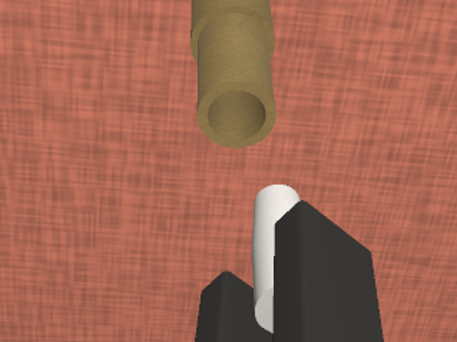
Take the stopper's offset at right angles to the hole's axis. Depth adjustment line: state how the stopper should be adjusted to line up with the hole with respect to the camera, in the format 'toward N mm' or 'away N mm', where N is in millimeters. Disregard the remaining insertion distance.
toward 9 mm
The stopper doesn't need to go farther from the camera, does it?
No, it doesn't.
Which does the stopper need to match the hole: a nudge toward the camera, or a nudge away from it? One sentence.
It needs a nudge toward the camera.
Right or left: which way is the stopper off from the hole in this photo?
It's off to the right.
